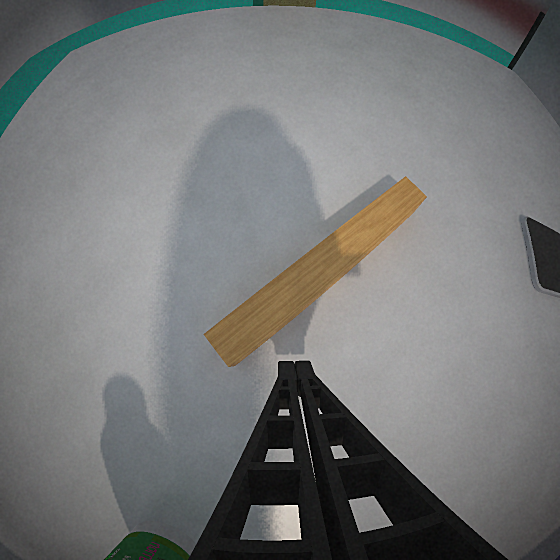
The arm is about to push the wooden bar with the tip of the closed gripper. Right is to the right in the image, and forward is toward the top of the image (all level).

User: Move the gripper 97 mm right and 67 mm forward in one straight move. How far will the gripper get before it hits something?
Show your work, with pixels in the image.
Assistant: Path of the gripper's tip: (294, 369) to (440, 250)
Height above the table: 17 mm to 17 mm
Nothing is in the way.
Answer: All the way

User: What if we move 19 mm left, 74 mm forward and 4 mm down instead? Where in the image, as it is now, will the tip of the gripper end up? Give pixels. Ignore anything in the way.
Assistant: (258, 236)

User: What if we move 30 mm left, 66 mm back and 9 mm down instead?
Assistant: (237, 480)
